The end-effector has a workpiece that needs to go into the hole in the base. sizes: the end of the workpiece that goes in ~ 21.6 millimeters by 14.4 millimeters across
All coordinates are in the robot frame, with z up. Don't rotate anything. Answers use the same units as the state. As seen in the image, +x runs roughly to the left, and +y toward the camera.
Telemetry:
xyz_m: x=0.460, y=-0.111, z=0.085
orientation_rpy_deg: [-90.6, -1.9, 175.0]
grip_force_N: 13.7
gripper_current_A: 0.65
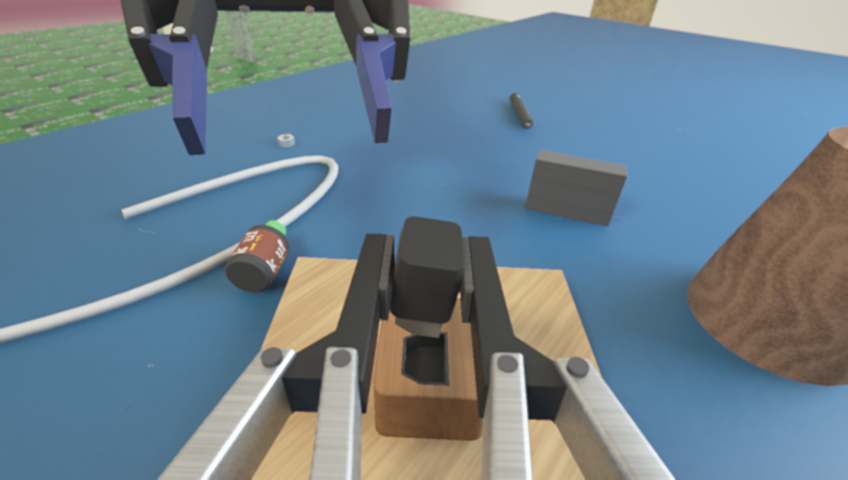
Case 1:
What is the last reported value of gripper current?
0.65 A
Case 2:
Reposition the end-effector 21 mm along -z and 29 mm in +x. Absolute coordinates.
x=0.489, y=-0.111, z=0.064
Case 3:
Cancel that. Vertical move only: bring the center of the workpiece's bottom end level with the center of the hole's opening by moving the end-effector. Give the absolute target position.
x=0.460, y=-0.111, z=0.062
